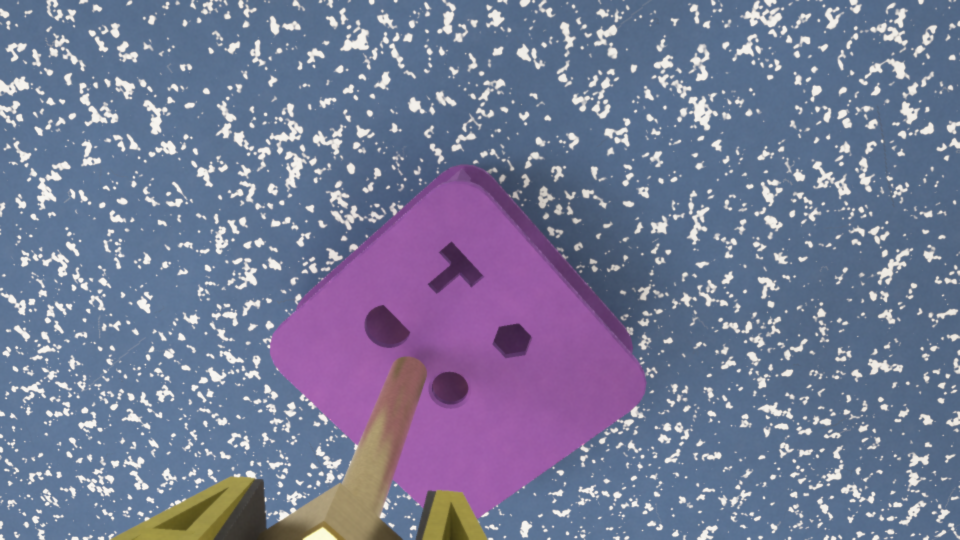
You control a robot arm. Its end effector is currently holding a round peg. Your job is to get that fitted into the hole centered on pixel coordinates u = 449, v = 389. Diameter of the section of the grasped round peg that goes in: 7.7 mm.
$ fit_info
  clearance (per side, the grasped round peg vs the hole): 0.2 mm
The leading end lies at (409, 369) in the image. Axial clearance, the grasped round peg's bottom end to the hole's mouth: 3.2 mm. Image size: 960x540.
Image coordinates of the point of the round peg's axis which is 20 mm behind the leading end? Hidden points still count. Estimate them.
(386, 432)

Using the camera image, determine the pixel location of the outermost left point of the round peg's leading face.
(395, 365)

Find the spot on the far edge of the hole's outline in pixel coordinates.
(445, 405)

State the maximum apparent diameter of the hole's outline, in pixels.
37

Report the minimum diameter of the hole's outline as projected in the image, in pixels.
33

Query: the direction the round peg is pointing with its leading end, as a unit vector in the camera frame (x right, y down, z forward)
[0.12, -0.44, 0.89]

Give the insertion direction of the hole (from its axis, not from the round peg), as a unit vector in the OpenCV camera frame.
[0.05, -0.32, 0.95]

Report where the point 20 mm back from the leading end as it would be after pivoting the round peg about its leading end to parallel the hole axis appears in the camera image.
(393, 420)

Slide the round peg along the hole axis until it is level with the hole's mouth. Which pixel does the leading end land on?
(412, 363)

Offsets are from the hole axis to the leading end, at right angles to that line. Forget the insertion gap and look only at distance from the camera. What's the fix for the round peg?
Move it away from the camera.

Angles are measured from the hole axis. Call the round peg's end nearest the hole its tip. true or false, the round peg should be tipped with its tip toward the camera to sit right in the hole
false

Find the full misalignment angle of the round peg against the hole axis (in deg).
8.6
